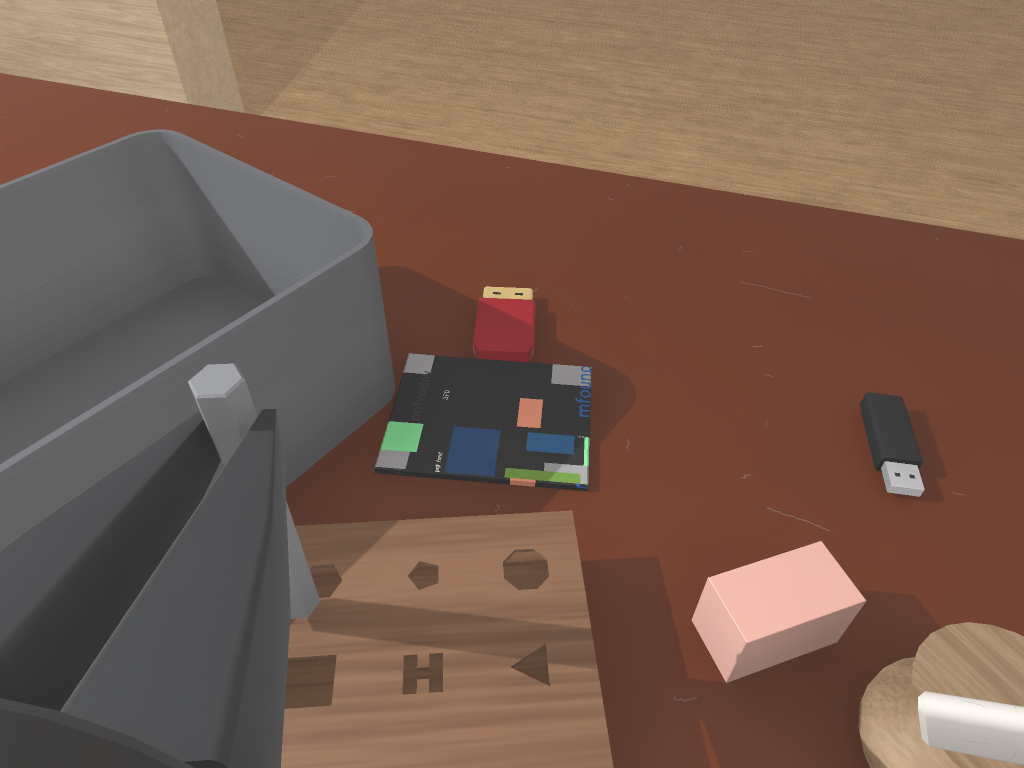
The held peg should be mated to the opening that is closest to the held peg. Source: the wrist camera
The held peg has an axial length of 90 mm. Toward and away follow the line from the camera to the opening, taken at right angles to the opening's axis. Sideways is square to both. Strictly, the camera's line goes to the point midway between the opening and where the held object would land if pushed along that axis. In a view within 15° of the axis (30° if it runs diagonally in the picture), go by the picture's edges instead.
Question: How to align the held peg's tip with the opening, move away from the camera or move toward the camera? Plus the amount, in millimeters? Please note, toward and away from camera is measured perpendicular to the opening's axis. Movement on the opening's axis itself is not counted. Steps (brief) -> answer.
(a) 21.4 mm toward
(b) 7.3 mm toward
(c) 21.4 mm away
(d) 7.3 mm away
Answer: Bottom at (300, 603), opening at (321, 581)
Gap along the axis ≈ 4.7 mm
Pushed straight in, it lands at (303, 611)
Its miss has a component of 21.1 px toward the camera
Scale that way ≈ 2.9 px/mm
Offset = 21.1 / 2.9 = 7.3 mm
=> d
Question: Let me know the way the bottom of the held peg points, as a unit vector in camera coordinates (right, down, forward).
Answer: [-0.02, 0.72, 0.70]
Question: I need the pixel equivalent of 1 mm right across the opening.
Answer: 3.5
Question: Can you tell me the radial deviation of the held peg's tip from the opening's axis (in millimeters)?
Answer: 10.4 mm
